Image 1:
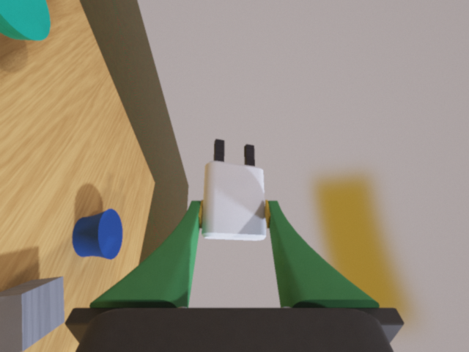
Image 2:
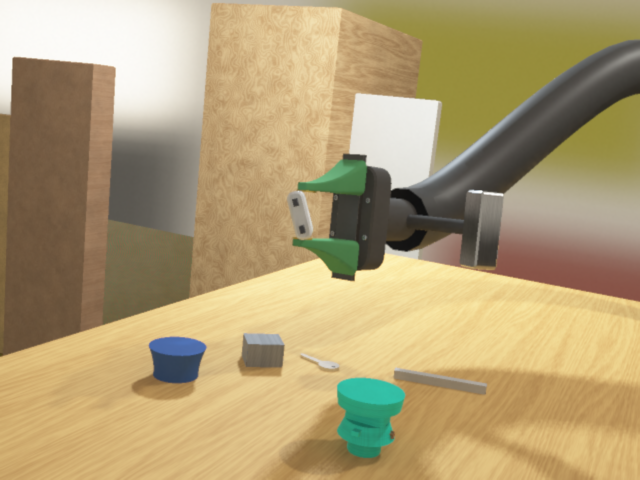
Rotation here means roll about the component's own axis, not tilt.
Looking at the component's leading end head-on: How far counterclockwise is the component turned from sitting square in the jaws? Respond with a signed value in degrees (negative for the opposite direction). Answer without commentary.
19.1
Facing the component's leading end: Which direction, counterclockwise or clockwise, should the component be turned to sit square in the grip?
clockwise
